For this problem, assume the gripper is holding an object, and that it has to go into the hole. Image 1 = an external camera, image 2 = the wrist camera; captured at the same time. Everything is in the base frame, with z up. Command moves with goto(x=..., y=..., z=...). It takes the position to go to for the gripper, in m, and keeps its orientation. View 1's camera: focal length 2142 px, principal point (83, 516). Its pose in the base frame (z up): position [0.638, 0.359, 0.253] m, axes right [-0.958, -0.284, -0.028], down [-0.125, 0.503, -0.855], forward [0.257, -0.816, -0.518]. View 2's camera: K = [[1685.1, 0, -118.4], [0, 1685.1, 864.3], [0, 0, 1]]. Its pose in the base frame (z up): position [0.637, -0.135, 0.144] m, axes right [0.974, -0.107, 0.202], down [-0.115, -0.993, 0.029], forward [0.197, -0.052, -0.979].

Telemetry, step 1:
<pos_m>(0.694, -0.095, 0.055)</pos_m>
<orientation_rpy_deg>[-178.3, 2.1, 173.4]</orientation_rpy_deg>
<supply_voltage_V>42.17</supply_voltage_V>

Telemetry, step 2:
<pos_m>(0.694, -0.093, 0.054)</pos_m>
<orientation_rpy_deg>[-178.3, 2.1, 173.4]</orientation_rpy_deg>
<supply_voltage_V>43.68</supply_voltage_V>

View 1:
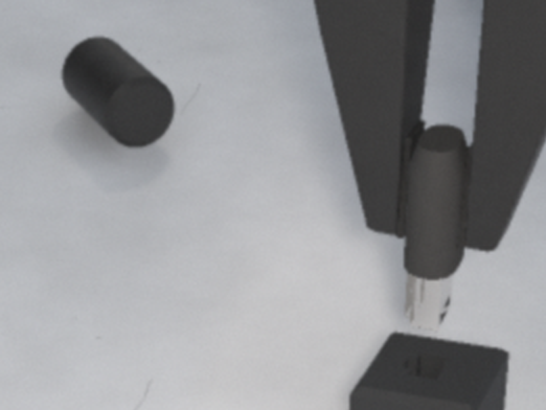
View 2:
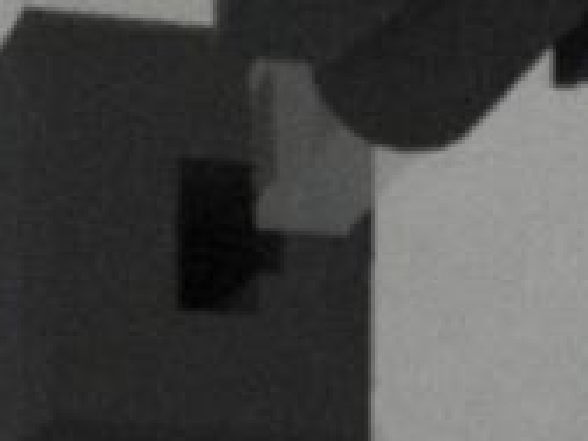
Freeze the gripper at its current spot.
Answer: goto(x=0.694, y=-0.093, z=0.054)
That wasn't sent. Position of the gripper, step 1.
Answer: (0.694, -0.095, 0.055)
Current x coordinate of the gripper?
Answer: 0.694 m
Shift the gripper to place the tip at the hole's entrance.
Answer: goto(x=0.694, y=-0.094, z=0.040)
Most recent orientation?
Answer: [-178.3, 2.1, 173.4]
